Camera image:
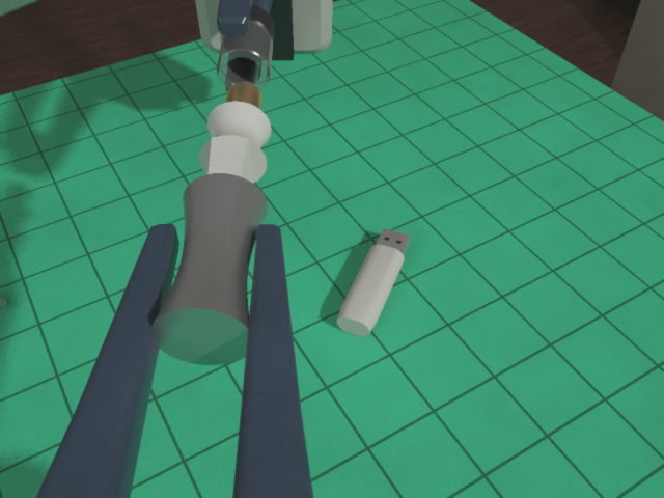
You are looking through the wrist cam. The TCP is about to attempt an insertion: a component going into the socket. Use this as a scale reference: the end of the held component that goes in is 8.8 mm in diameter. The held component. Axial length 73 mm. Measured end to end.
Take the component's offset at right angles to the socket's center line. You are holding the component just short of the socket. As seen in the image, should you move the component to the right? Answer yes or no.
No
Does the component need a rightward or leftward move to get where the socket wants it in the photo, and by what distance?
Leftward, 1 mm
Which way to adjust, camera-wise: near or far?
Far.
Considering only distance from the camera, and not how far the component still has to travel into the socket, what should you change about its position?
Move it farther from the camera
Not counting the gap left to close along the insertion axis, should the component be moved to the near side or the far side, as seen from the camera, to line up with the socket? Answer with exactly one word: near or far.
far
